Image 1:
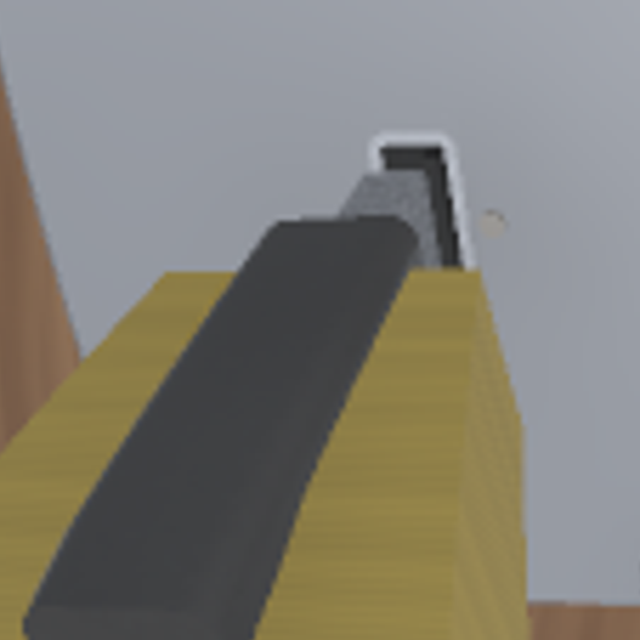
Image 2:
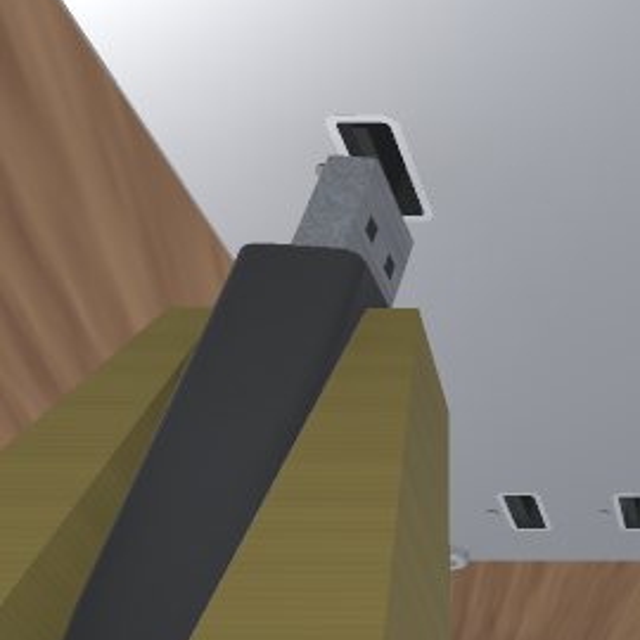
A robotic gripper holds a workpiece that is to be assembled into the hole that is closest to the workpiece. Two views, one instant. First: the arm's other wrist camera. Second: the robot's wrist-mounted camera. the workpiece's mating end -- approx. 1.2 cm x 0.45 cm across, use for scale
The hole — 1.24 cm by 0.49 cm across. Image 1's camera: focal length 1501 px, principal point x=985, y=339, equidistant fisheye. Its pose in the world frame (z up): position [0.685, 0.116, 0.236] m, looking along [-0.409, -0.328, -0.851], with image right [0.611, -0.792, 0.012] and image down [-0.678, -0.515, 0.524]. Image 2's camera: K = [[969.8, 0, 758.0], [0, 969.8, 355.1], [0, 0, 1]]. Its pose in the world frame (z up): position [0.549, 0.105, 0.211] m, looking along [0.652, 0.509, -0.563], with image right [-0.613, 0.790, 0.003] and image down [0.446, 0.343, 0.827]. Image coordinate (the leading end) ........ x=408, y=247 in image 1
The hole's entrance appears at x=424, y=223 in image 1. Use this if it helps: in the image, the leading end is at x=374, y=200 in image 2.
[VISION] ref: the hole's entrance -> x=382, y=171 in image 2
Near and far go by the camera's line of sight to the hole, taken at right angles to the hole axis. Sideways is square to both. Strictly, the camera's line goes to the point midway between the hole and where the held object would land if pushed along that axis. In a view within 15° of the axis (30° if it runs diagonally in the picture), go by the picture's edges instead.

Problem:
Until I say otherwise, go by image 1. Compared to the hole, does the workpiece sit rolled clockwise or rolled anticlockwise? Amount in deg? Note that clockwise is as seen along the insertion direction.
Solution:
0 degrees
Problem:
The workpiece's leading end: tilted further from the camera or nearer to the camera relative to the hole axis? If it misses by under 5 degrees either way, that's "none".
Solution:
none
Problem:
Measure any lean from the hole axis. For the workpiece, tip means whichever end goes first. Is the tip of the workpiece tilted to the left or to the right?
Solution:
The tip is tilted to the left.
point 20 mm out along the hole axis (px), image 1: x=327, y=375
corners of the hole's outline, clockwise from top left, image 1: x=379, y=145, x=443, y=143, x=469, y=298, x=407, y=298
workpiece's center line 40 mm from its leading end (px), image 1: x=218, y=628
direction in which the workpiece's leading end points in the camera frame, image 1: [-0.08, -0.51, 0.86]
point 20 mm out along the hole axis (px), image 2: x=331, y=341
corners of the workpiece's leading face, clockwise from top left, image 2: x=328, y=152, x=378, y=156, x=415, y=242, x=370, y=239
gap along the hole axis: 3.7 mm
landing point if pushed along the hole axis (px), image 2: x=382, y=171
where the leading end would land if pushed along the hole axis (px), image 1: x=424, y=223
